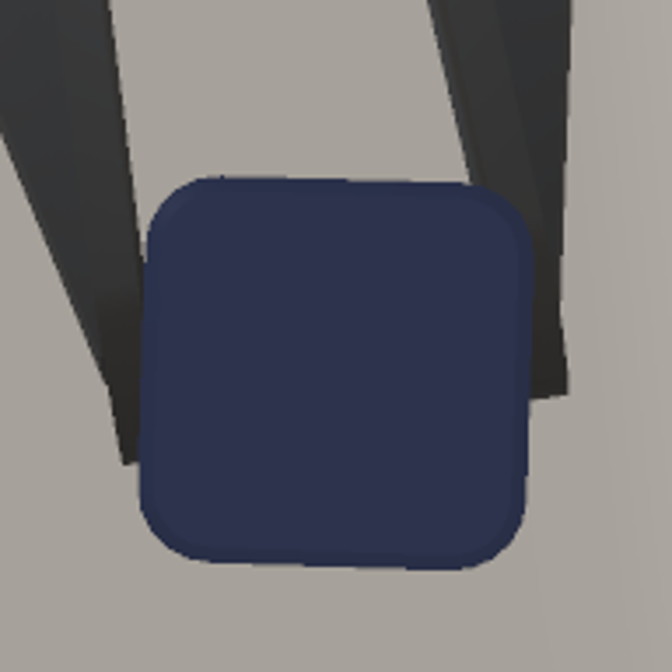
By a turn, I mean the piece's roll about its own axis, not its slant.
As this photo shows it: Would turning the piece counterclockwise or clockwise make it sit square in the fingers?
Counterclockwise
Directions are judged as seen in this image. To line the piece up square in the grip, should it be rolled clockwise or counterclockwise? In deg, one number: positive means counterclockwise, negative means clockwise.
11
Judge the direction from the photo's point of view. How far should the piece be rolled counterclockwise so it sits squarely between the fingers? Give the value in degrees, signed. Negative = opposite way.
11
